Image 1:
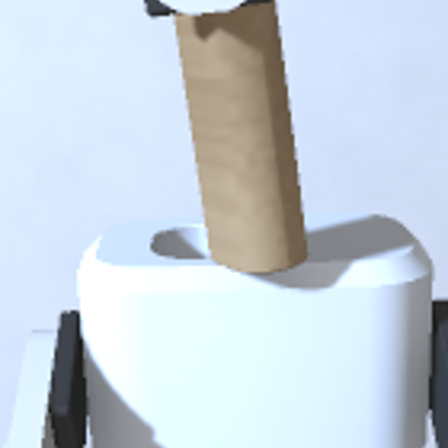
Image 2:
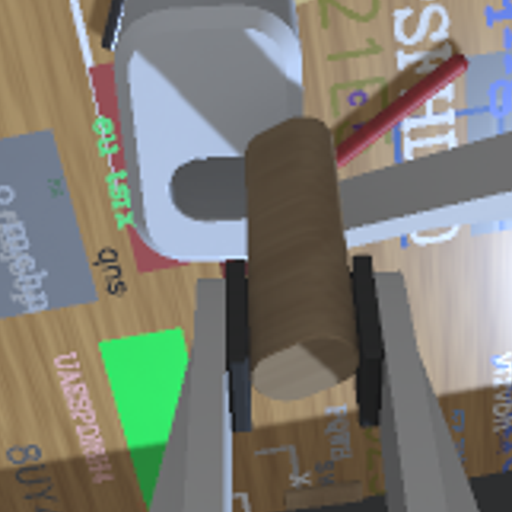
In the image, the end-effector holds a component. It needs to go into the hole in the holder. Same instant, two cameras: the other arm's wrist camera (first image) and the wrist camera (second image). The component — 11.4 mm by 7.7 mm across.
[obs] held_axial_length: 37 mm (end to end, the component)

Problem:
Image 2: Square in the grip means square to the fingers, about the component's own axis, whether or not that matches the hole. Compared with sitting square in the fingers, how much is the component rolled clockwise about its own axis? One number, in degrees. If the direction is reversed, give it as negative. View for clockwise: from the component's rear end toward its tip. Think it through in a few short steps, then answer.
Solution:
Across its tip, its midline runs from [249, 166] to [328, 127]
Square in the fingers, that would run from [243, 149] to [334, 145]
So it's rolled about 28° anticlockwise
=> -28

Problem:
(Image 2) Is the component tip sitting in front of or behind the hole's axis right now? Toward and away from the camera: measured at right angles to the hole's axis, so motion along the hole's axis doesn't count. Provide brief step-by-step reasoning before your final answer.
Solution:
Image 2: tip at [289, 147], hole at [219, 189]
Image 1: tip at [258, 258], hole at [197, 240]
Let g be the gap along the axis, d the offset away from image 2's camera, and s the offset to the right in image 2
s ≈ 8.8 mm
In image 2 it looks -5.4 mm out along the axis: 0.54 g + 0.84 d - 0.05 s = -5.4
In image 1 it looks -1.9 mm out along the axis: 0.96 g + 0.01 d - 0.27 s = -1.9
Solving: g = 0.6 mm, d = -6.3 mm
=> in front

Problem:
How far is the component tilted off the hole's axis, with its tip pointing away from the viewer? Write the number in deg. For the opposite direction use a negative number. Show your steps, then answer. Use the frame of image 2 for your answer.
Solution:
If it were straight, the component would be seen about 30° from end-on
It's seen about 36° from end-on
Its rear end leans 36 - 30 = 6° away from the viewer, so its tip points toward the viewer
=> -6

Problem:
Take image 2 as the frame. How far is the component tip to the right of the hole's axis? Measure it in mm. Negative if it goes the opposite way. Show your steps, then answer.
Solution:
Tip at [289, 147], hole at [219, 189]
Gap along the axis ≈ 0.5 mm
Pushed straight in, it lands at [288, 144]
Its miss has a component of 70.2 px to the right
Scale that way ≈ 7.99 px/mm
Offset = 70.2 / 7.99 = 8.8 mm
=> +8.8

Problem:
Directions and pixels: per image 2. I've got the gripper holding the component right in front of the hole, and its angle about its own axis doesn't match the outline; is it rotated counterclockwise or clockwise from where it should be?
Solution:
It's rotated 28° counterclockwise from where it should be.

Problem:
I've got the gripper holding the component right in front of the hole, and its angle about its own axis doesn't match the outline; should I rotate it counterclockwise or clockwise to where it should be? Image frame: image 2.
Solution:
Rotate it 28° clockwise.

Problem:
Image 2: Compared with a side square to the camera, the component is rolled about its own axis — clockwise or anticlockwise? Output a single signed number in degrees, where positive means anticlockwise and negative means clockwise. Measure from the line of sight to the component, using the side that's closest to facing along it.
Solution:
+26

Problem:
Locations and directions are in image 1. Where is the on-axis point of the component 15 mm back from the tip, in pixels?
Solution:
[237, 106]

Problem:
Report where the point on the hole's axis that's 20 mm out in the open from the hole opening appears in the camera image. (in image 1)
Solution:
[188, 50]

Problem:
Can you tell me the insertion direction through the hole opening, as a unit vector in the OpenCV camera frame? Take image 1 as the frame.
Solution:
[0.05, 0.92, 0.38]

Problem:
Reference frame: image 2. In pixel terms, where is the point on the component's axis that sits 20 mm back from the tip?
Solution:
[296, 255]

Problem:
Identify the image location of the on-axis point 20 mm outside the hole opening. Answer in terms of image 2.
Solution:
[217, 285]

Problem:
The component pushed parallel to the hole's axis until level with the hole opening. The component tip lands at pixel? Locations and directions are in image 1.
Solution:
[258, 263]
